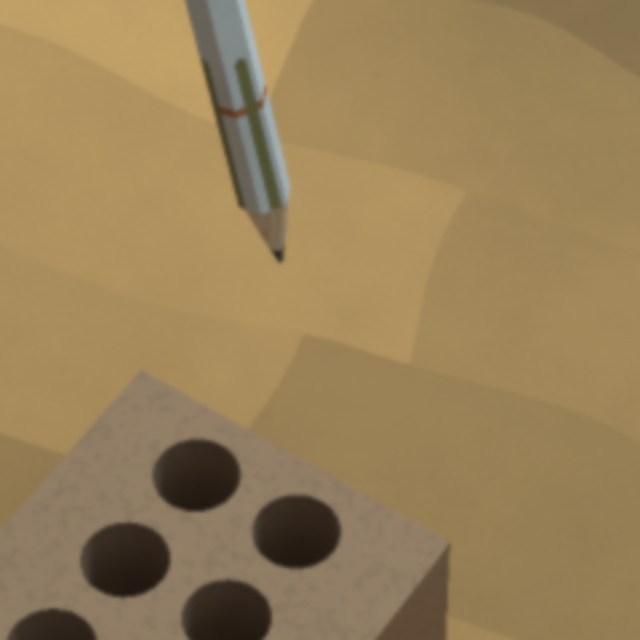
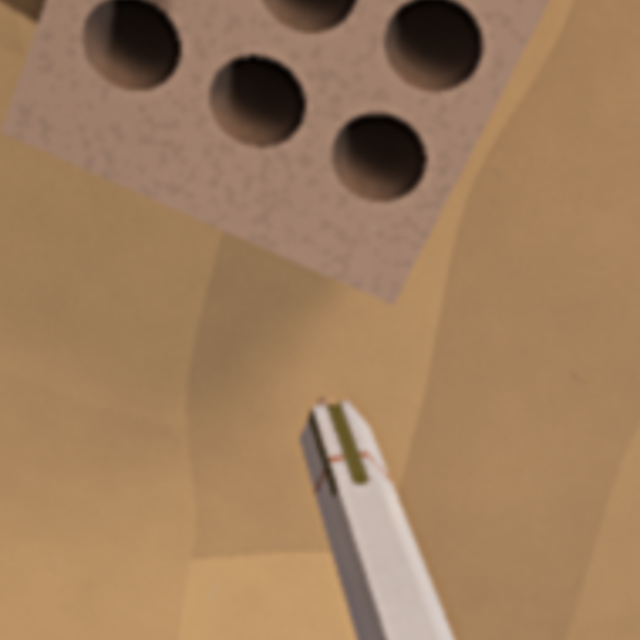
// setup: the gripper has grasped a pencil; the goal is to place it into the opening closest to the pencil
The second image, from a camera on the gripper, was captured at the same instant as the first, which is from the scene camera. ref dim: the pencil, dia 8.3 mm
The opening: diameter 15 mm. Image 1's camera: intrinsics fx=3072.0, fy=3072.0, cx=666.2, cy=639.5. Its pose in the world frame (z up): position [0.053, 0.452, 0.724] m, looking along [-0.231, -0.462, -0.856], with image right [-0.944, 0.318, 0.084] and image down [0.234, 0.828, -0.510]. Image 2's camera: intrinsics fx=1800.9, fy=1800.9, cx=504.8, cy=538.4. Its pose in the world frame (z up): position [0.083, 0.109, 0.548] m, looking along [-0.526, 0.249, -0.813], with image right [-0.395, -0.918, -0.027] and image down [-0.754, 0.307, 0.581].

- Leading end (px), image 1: (280, 261)
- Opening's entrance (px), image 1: (296, 531)
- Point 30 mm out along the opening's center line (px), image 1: (293, 430)
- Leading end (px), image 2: (323, 400)
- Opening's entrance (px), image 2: (379, 157)
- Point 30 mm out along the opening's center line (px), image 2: (361, 244)
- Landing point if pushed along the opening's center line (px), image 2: (375, 152)
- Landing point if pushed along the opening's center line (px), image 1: (291, 533)
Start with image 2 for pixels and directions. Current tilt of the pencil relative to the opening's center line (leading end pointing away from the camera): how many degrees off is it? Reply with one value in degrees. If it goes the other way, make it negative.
15
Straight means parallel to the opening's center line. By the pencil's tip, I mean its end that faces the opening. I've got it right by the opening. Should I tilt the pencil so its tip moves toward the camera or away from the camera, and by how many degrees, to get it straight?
Tip toward the camera, 15°
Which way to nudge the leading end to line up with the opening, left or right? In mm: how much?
0.7 mm right
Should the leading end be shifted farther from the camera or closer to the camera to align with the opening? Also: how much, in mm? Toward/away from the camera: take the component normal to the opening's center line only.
0.7 mm farther
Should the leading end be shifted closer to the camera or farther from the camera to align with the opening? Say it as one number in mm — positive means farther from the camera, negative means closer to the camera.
0.7
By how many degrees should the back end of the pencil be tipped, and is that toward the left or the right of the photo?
10°, toward the left.
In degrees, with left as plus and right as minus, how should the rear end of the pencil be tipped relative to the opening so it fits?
+10°
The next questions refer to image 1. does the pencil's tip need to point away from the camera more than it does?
yes
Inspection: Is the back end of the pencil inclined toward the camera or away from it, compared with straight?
The back end is inclined 15° away from the camera.
